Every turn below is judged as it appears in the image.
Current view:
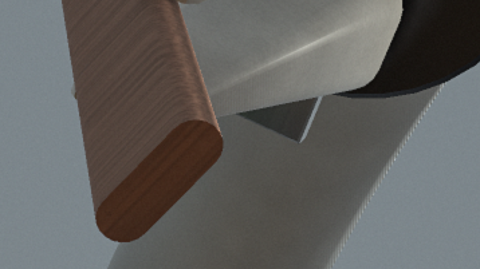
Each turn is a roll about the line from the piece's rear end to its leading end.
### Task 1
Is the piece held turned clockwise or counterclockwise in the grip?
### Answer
clockwise
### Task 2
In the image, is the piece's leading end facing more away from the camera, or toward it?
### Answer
toward
